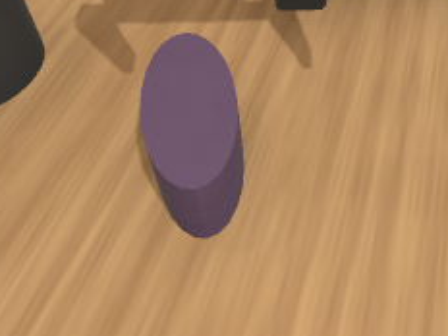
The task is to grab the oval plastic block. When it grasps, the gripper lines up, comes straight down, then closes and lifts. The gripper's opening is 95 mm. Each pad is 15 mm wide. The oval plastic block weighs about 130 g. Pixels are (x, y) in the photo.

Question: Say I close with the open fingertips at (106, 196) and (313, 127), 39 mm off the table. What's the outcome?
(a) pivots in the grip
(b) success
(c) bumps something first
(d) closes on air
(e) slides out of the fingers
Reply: b
